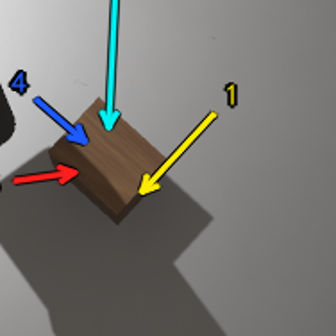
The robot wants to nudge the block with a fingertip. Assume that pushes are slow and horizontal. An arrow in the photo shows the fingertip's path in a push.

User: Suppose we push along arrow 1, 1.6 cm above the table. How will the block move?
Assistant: It slides, and turns clockwise by about 30° (seen from above).
